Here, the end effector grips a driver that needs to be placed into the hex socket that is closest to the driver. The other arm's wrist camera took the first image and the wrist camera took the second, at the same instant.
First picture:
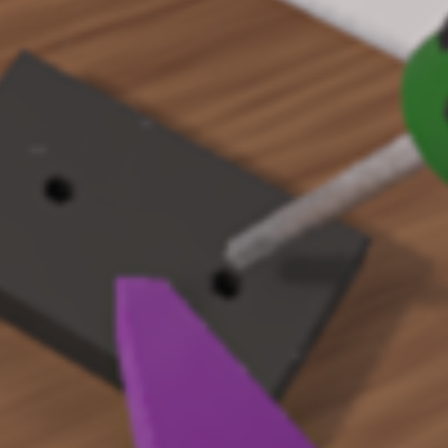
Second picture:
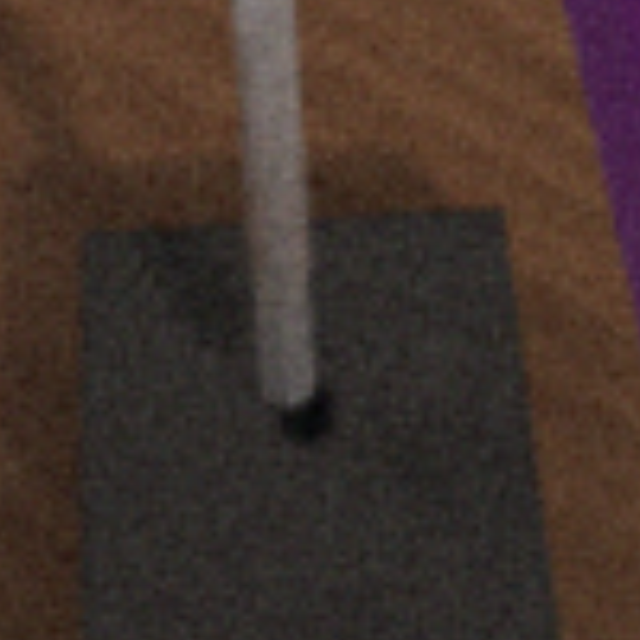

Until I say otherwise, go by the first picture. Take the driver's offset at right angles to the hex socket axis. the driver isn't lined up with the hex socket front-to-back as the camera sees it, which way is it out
back, away from the camera

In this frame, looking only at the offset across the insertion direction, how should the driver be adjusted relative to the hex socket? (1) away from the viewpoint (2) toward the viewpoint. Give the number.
2

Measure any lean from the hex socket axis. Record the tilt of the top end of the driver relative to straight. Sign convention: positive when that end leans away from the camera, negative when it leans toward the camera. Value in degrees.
-5°

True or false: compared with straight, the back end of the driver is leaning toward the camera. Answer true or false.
true

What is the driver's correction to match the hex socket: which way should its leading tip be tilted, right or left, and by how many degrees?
Right, 22 degrees

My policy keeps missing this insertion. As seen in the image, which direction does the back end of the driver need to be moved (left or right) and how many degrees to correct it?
Left, 22 degrees
